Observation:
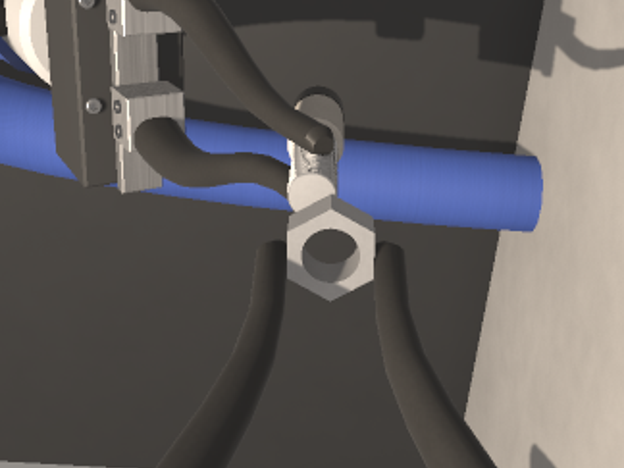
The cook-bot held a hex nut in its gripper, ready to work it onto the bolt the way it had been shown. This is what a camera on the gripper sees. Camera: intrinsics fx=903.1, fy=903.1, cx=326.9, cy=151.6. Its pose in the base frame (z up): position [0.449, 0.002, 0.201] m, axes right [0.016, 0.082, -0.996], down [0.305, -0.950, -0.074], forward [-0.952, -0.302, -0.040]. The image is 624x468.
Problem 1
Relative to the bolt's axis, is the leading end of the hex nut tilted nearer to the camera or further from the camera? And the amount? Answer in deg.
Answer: 0°
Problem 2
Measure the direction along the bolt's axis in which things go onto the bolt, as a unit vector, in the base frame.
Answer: [-1.00, 0.00, -0.02]
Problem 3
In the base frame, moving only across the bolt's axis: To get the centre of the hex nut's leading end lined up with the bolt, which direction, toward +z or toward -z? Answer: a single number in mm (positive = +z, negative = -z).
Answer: 4.3
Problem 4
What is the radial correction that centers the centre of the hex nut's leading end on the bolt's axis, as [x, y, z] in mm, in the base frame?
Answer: [-0.1, 7.5, 4.3]
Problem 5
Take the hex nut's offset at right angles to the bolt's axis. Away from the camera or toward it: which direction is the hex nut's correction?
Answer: Toward the camera.
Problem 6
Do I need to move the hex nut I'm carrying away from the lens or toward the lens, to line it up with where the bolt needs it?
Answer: I need to move it toward the lens.
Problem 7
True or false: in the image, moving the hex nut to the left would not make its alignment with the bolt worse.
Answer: True
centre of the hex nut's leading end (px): (330, 238)
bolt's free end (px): (312, 196)
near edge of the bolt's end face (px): (313, 172)
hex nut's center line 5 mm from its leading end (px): (330, 248)
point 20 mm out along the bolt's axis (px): (309, 236)
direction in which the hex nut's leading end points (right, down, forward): [0.01, -0.30, 0.95]
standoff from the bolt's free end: 2.2 mm
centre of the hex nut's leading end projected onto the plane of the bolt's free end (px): (330, 233)
